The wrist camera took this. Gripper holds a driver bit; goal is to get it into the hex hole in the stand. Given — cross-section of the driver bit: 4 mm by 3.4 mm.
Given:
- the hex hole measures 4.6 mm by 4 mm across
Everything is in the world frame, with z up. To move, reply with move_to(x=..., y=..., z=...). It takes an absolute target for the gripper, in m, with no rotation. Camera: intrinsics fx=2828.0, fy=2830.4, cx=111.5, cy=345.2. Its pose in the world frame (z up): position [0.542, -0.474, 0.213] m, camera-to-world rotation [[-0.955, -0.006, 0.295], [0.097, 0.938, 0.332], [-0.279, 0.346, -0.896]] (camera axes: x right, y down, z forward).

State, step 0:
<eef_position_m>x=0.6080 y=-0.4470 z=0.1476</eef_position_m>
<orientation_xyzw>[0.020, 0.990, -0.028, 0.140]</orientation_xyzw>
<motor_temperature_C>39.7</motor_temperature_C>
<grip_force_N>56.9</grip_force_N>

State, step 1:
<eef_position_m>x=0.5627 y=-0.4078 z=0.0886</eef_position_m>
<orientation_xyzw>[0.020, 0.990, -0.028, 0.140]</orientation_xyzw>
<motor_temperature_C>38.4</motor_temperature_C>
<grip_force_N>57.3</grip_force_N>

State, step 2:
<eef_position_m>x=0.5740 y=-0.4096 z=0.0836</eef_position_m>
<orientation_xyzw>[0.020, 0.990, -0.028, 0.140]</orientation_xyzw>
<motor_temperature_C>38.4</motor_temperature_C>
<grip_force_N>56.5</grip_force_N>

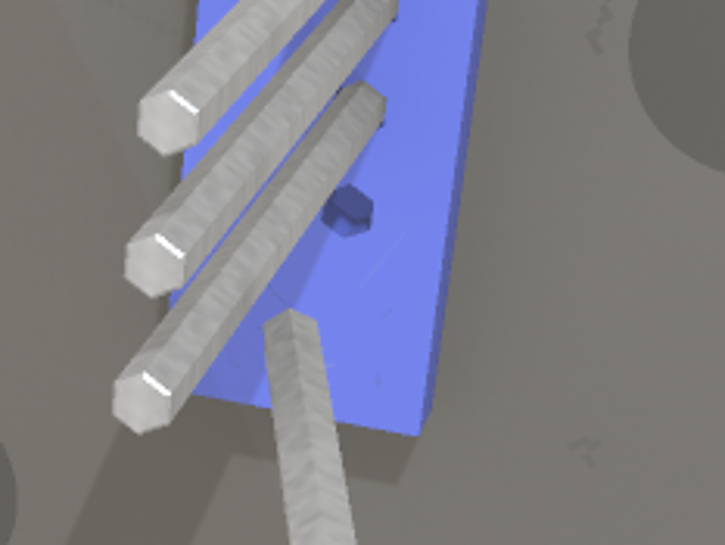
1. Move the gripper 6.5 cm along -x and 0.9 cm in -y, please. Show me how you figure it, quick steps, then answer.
Now at x=0.5740 y=-0.4096 z=0.0836
Move by x=-0.0650 y=-0.0090 z=0.0000
x: 0.5740 - 0.0650 = 0.5090
y: -0.4096 - 0.0090 = -0.4186
z: 0.0836 + 0.0000 = 0.0836
=> move_to(x=0.5090, y=-0.4186, z=0.0836)
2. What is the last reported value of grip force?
56.5 N
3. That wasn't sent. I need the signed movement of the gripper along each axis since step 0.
x=-0.0340 y=0.0374 z=-0.0640
